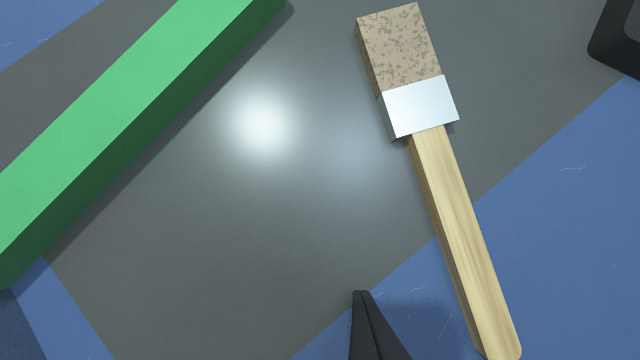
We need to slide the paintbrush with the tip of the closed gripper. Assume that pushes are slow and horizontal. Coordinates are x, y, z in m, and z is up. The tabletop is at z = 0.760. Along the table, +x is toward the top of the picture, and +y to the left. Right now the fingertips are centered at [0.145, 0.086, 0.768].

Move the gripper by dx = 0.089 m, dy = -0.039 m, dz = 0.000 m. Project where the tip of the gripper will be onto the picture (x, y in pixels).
[427, 129]

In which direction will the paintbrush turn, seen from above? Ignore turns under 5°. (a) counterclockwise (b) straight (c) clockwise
b

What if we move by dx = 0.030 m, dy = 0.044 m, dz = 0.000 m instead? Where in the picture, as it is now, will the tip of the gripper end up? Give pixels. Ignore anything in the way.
[275, 237]
